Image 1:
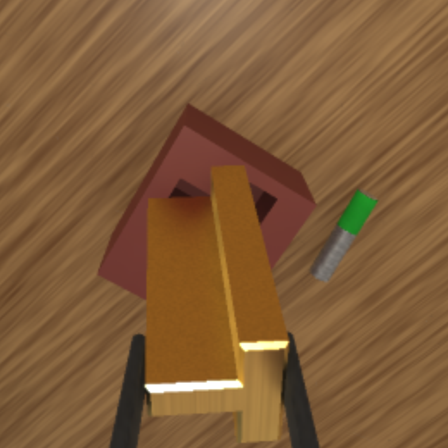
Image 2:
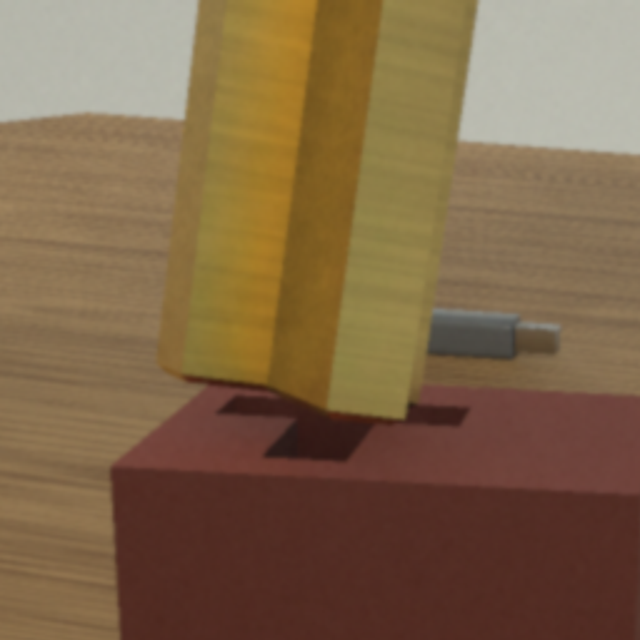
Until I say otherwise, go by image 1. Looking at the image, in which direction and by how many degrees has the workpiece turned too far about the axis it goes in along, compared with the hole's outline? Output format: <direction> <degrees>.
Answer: counterclockwise 31.9

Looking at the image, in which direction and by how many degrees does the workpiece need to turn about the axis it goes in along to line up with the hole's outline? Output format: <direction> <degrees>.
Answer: clockwise 31.9

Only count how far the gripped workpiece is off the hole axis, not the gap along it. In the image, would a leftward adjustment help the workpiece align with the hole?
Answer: No

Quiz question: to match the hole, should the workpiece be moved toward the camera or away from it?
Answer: Away from it

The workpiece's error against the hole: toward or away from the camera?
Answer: Toward

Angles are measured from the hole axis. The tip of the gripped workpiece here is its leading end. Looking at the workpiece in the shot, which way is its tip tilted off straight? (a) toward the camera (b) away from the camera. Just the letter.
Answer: a

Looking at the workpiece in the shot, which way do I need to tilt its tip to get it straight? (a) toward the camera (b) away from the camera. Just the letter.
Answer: b

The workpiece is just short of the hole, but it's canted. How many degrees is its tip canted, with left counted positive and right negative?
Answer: +4.1°

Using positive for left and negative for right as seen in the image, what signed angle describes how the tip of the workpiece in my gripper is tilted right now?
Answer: 4.1°
